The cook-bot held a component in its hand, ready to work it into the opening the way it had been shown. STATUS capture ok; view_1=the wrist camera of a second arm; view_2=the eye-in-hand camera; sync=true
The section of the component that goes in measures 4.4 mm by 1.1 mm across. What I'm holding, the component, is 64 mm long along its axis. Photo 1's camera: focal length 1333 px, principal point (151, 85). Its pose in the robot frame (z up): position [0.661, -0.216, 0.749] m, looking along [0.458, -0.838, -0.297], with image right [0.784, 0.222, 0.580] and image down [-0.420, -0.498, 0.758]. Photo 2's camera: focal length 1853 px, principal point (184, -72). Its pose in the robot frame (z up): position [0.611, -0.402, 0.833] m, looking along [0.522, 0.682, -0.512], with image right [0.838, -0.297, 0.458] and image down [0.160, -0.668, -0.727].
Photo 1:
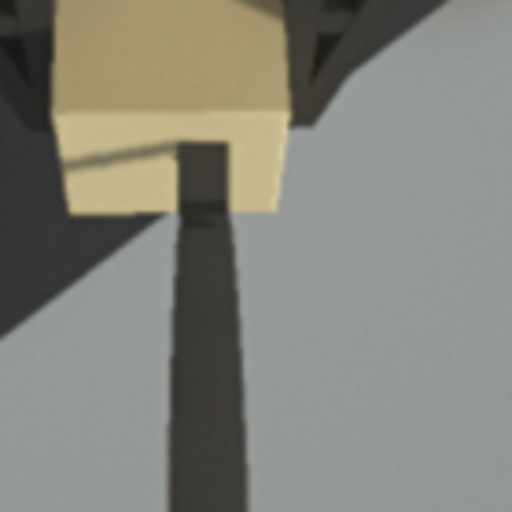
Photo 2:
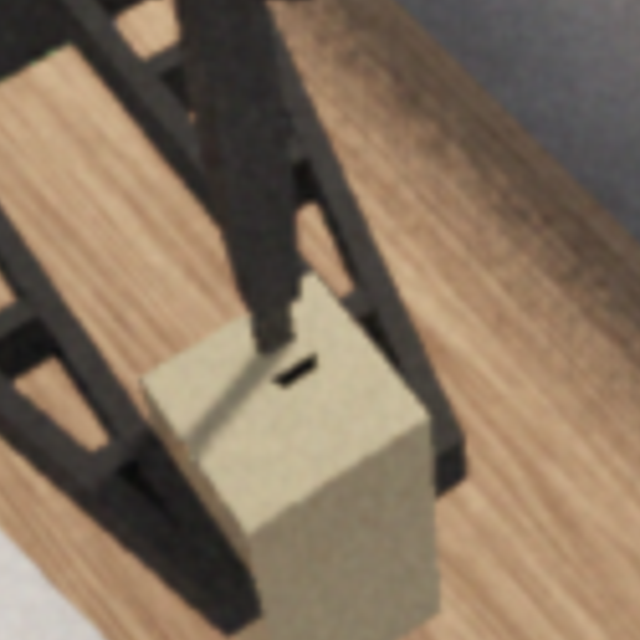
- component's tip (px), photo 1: (203, 144)
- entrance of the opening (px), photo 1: (201, 160)
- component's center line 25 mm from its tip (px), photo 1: (206, 440)
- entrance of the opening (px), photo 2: (297, 372)
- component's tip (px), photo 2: (278, 344)
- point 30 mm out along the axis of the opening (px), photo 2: (266, 181)
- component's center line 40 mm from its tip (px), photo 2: (234, 89)
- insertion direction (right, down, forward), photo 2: [0.13, 0.68, 0.72]
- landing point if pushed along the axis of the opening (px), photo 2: (278, 345)
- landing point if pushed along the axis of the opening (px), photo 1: (203, 142)

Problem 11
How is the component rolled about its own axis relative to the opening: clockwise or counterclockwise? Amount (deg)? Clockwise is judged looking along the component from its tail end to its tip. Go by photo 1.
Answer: Hard to tell from this view: somewhere between 6 deg clockwise and 22 deg counterclockwise. I'd look again from closer, or from another side.

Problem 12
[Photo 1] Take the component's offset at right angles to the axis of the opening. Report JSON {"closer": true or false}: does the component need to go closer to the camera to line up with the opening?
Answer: {"closer": false}

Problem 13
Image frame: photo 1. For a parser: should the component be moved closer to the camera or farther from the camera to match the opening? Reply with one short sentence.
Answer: It should be moved farther from the camera.

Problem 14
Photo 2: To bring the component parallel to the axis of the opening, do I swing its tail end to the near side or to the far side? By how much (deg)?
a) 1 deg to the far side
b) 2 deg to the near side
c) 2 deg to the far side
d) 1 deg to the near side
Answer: c

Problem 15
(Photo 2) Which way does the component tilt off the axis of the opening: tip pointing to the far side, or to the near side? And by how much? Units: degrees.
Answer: far side, 2 deg
